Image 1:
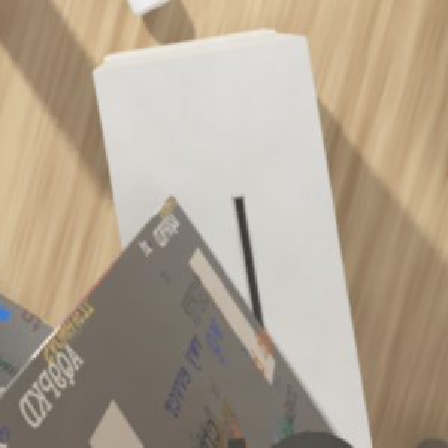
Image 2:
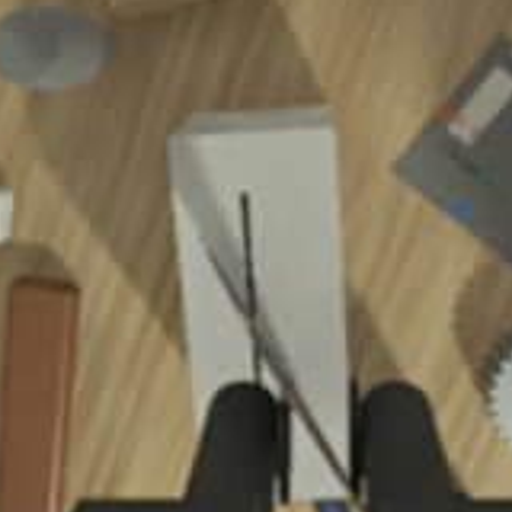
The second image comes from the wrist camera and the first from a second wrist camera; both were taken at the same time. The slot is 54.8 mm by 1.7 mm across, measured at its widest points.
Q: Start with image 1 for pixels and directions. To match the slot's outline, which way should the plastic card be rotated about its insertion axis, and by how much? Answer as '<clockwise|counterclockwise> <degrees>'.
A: clockwise 25.8

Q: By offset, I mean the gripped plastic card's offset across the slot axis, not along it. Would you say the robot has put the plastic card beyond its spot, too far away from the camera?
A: No

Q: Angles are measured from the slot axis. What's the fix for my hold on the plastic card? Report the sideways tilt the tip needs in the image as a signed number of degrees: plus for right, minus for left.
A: -11.9°

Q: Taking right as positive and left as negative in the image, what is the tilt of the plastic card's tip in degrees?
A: 11.9°

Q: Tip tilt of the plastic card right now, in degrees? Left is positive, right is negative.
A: -11.9°

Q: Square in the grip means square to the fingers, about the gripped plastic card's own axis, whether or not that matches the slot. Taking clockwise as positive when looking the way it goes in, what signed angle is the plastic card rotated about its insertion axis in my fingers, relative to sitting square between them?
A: -29.0°

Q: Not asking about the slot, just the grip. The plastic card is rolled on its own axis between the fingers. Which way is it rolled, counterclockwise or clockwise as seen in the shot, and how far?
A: Counterclockwise, 29.0°
